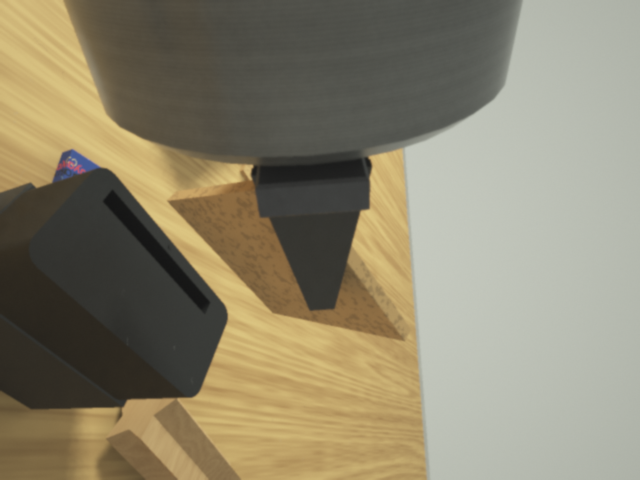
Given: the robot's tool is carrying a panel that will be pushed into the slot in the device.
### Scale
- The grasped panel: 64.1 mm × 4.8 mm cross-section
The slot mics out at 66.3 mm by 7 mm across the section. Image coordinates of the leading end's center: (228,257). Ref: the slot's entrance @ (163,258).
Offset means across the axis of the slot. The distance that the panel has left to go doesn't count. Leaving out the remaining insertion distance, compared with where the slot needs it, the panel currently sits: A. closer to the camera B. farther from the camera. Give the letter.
B
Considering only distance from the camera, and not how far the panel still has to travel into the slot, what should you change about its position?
Move it closer to the camera
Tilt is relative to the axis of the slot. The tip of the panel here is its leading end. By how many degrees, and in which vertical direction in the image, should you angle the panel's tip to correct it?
7° down
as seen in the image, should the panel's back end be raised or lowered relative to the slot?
it should be raised.
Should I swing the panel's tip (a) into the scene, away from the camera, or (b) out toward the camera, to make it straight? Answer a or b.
b
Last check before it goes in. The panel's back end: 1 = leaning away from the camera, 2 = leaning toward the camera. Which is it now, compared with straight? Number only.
2
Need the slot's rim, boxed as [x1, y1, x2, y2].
[102, 189, 210, 314]
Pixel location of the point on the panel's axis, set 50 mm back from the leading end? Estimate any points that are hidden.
(317,264)
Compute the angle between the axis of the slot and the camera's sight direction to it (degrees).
47°
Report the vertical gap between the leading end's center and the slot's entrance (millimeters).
28.0 mm
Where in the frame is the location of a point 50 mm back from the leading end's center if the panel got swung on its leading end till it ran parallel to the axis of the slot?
(348,235)
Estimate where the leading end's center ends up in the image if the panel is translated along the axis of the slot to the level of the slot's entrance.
(172,267)
